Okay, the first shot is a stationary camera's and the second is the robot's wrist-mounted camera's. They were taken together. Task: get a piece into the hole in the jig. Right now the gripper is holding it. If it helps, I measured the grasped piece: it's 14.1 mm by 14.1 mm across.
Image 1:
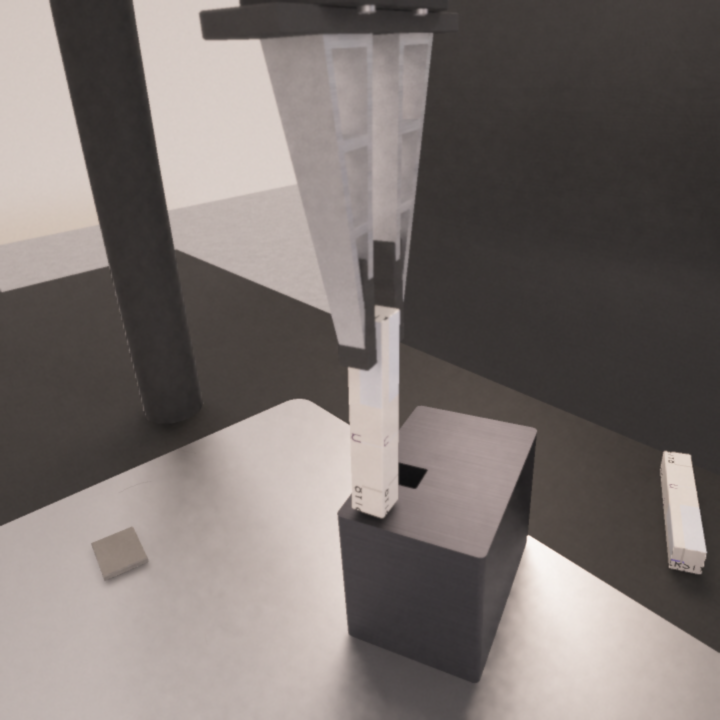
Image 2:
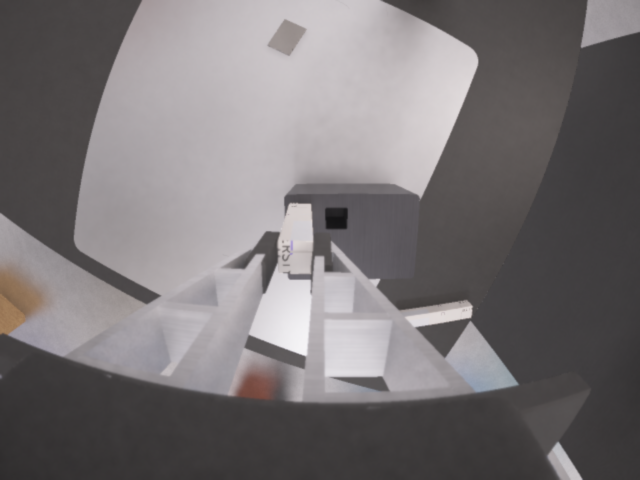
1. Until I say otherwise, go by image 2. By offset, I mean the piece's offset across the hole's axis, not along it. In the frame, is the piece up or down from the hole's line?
It's up from the line in the frame.
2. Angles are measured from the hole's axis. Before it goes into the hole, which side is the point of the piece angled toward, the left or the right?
It's angled toward the left.
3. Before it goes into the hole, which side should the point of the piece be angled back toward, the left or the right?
It should be angled back toward the right.
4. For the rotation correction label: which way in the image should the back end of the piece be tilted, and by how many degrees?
Left, 3°
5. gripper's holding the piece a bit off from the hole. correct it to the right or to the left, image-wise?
to the right
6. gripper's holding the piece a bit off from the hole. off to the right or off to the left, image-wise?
to the left
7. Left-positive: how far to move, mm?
-24 mm
